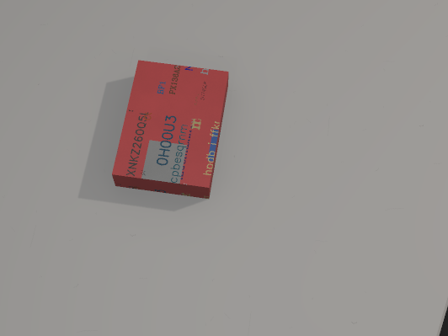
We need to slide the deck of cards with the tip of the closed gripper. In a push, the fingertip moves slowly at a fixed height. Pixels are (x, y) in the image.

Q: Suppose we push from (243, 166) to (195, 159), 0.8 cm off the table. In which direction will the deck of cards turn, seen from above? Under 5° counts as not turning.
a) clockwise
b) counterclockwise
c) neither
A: a

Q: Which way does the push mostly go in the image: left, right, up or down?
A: left
